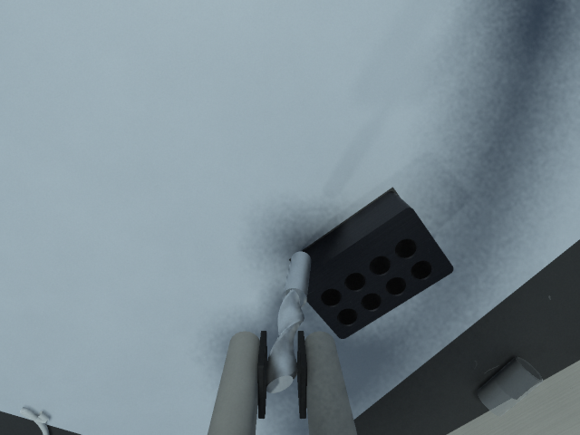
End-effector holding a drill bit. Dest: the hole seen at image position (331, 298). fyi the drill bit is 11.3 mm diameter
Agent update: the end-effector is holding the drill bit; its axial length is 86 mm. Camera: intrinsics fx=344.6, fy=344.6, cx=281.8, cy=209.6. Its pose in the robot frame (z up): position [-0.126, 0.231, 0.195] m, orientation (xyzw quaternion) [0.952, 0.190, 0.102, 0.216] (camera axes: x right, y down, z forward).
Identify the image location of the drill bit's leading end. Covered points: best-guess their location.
(301, 259)
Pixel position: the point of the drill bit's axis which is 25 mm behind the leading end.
(297, 283)
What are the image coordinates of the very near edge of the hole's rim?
(329, 289)
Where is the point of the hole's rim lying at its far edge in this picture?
(332, 306)
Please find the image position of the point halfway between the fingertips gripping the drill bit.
(282, 353)
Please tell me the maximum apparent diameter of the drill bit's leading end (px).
16
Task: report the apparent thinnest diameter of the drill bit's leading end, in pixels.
14
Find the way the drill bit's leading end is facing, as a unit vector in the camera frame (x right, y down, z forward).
[0.13, -0.34, 0.93]
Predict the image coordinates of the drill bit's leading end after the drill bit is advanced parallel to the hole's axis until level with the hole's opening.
(300, 253)
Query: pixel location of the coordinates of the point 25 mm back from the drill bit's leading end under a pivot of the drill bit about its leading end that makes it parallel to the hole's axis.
(304, 283)
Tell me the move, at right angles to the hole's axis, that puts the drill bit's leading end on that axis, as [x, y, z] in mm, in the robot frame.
[29.5, -19.9, 6.2]
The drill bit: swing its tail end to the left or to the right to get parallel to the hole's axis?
Right
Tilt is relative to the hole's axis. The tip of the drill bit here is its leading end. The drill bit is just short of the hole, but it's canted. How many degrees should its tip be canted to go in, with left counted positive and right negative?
+8°
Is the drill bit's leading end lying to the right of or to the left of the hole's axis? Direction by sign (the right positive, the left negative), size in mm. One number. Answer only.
-13
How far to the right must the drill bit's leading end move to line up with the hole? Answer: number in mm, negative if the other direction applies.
13
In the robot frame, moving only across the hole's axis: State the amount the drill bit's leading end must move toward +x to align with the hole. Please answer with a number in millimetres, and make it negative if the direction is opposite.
29
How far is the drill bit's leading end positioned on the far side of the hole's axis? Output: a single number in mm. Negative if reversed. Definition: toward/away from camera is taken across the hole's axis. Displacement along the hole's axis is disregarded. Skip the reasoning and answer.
-34
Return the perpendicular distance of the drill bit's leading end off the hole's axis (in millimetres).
36
